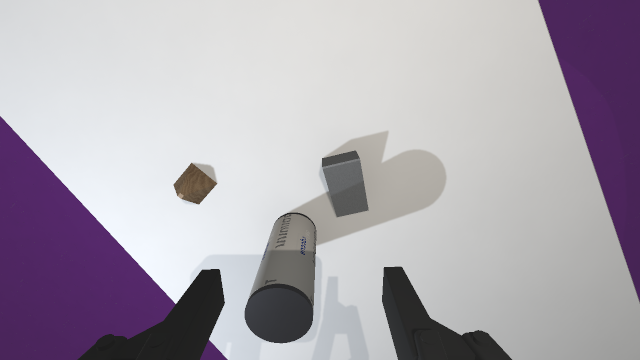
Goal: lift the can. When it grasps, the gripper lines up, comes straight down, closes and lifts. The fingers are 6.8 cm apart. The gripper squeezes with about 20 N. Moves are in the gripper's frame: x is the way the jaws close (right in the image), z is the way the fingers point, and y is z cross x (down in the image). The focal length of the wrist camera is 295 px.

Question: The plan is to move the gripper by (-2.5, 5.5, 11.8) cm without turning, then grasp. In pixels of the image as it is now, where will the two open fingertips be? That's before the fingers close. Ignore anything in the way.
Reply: (245, 250) and (324, 249)

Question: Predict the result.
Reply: A finger catches its edge, and pushes it aside.

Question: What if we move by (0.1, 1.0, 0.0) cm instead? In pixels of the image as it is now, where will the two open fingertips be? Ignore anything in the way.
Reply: (228, 305) and (385, 303)

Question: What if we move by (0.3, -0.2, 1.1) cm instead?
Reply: (235, 266) and (384, 264)

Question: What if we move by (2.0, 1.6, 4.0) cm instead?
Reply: (283, 263) and (402, 262)

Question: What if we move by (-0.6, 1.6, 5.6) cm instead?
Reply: (245, 249) and (355, 248)
